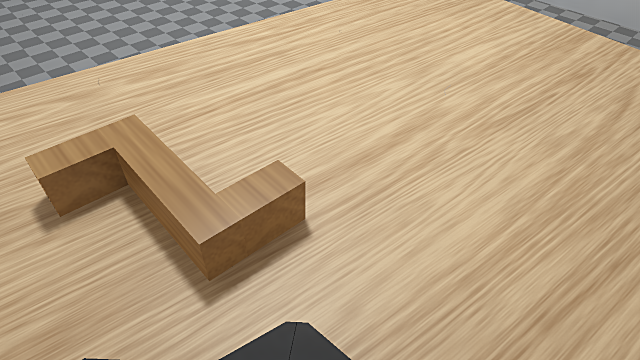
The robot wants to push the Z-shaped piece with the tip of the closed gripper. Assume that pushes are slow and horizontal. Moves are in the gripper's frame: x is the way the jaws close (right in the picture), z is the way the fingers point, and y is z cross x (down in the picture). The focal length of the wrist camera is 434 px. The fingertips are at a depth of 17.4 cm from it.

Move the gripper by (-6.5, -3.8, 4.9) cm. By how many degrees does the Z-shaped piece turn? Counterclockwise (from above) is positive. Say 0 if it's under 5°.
0
